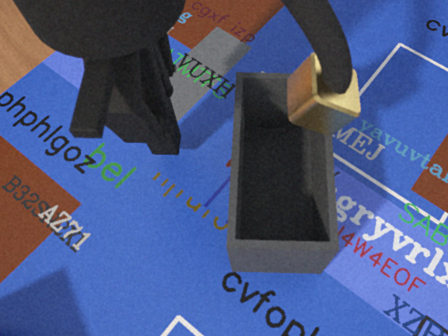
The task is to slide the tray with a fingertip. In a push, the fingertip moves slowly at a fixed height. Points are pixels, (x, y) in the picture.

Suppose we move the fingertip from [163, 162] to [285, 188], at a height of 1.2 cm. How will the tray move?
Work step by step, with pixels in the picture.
In the picture, it goes mostly right.
The center of mass is at [278, 177]. Projected to the push's height, it's at [277, 185].
The push's line passes through the center of mass.
Pushing right, through the center of mass, slides it with almost no turn.
Answer: It slides along with almost no turn.
